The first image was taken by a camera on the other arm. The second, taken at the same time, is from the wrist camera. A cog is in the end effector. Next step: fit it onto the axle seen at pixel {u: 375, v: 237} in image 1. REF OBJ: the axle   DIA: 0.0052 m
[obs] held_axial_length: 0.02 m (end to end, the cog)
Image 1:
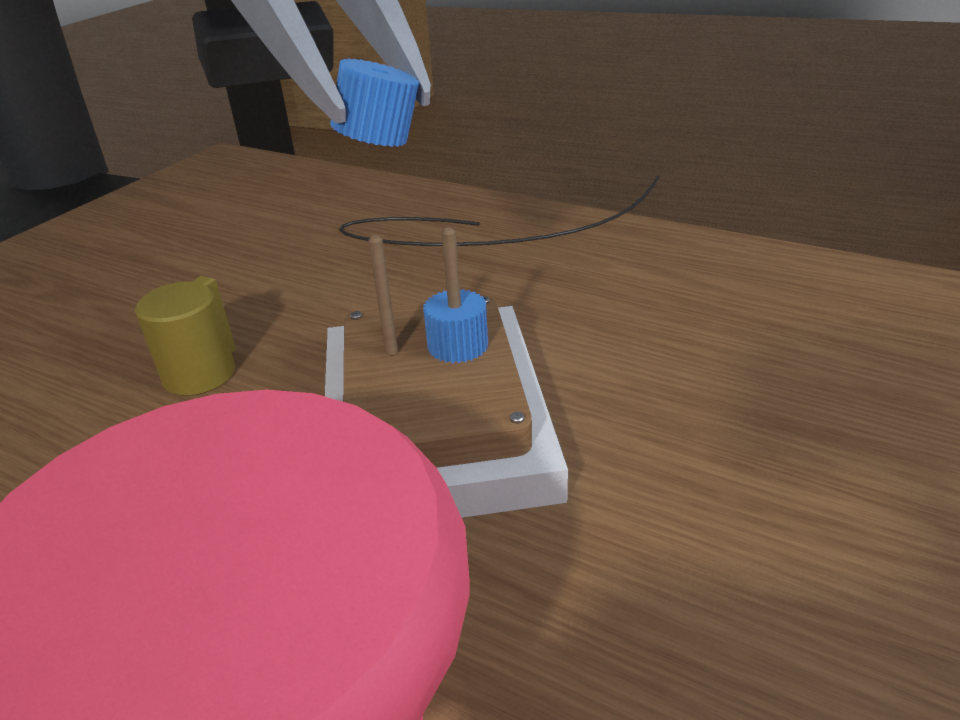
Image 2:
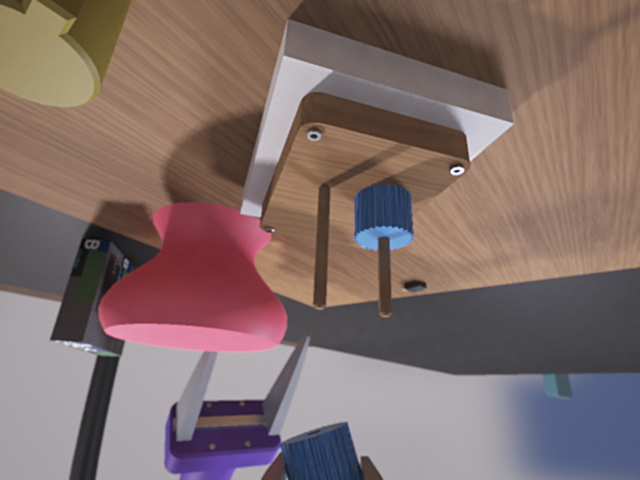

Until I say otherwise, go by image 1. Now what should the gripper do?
Swing the cog's tail end 18° left and 3° towards the camera, pivoting on its leading end. Move the cog 3.0 mm left and 10.7 mm away from the camera. Then guide it straight on.
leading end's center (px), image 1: [368, 132]
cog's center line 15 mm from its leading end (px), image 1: [377, 86]
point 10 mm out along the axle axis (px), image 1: [371, 212]
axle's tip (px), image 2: [319, 308]
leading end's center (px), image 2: [314, 432]
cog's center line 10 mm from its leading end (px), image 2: [321, 463]
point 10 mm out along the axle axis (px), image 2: [318, 335]
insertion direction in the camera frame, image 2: [0.04, -0.92, 0.39]
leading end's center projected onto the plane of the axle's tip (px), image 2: [319, 314]
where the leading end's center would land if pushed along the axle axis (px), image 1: [385, 249]
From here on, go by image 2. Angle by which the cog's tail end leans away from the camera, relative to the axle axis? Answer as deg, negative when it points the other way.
2
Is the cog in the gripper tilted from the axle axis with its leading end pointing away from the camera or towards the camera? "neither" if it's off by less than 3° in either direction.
neither
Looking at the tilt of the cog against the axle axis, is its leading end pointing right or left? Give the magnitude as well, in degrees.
left, 18°
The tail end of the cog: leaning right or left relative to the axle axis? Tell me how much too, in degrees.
right, 18°
